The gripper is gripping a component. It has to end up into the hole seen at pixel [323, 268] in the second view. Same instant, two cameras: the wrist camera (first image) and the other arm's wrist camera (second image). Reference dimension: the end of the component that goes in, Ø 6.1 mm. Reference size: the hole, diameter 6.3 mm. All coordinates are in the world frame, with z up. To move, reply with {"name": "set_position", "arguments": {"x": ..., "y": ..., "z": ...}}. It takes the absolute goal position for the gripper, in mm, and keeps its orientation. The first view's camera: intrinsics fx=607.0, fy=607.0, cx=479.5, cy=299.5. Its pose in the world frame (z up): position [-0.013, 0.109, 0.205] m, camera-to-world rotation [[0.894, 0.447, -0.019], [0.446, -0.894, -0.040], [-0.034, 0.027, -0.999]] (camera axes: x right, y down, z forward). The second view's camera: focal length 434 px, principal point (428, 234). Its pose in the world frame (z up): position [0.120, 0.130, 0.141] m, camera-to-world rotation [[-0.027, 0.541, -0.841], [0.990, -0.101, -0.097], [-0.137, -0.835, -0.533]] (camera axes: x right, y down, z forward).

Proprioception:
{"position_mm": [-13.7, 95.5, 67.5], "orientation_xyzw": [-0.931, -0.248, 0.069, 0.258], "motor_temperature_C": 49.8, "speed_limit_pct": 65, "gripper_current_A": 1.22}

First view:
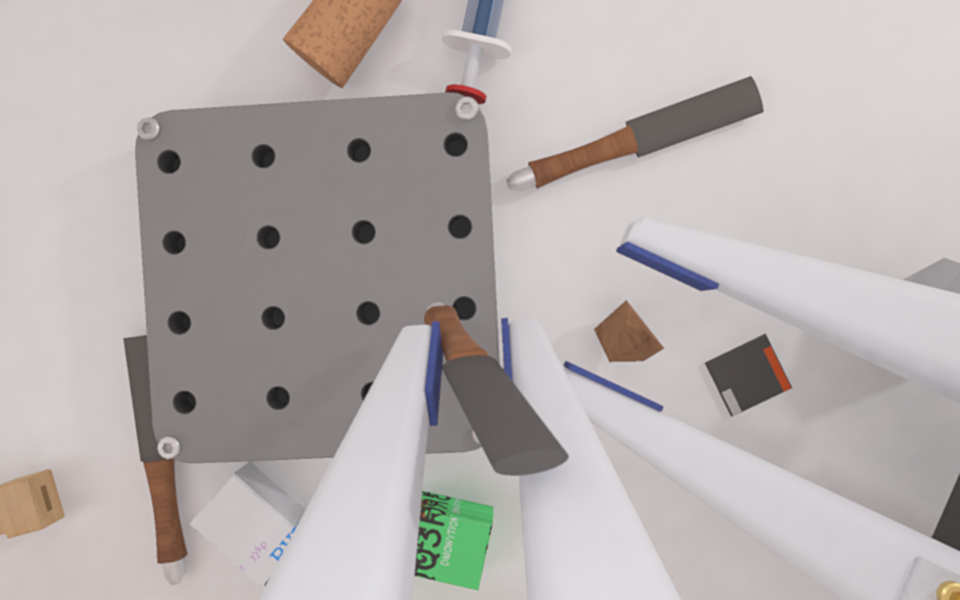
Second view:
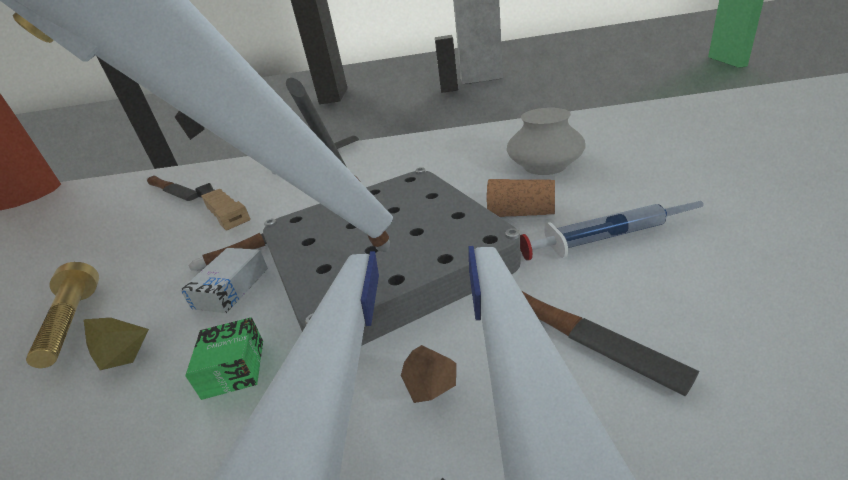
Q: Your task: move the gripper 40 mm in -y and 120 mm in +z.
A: {"name": "set_position", "arguments": {"x": -13.7, "y": 55.5, "z": 187.5}}
